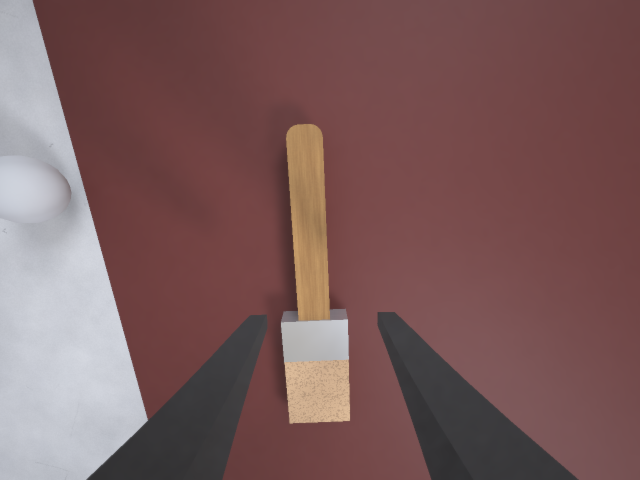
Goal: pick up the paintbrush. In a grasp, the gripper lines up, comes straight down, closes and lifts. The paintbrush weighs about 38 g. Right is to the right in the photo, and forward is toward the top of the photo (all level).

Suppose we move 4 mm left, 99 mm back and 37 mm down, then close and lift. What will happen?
The fingers miss it, and close on air.
